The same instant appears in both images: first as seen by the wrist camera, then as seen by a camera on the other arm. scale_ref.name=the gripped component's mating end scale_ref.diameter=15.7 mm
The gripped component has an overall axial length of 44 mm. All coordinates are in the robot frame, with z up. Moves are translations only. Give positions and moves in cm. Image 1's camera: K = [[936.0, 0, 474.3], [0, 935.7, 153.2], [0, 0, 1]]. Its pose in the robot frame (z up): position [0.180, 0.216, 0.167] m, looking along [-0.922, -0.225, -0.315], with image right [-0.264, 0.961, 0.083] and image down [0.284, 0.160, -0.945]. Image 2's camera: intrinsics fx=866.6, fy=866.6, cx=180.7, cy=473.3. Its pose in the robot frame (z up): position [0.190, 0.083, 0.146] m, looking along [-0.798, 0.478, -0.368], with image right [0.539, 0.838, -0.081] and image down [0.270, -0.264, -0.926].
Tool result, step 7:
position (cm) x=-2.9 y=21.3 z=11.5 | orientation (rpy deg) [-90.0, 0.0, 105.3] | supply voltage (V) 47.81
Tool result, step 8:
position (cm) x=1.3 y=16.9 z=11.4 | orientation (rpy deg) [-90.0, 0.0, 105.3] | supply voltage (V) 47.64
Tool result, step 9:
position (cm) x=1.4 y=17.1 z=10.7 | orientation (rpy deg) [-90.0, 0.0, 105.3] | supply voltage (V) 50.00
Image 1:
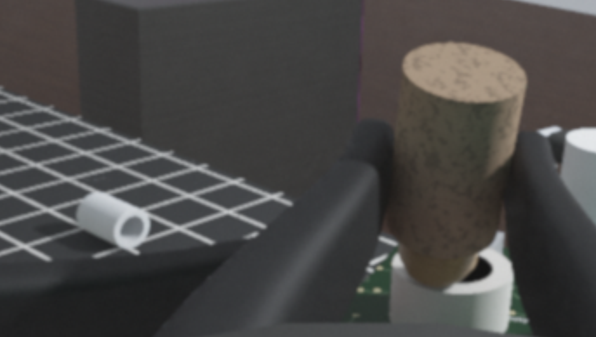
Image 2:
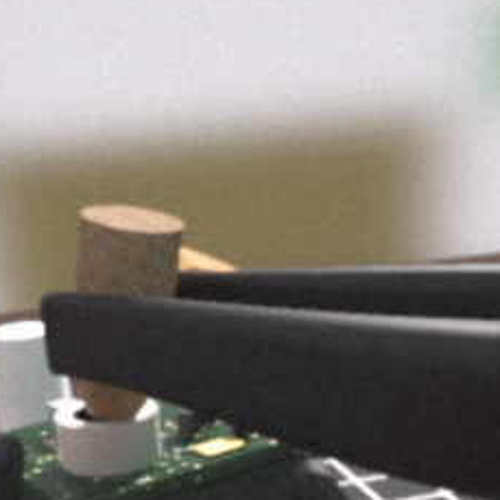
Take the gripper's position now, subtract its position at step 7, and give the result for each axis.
x=4.3 y=-4.2 z=-0.8
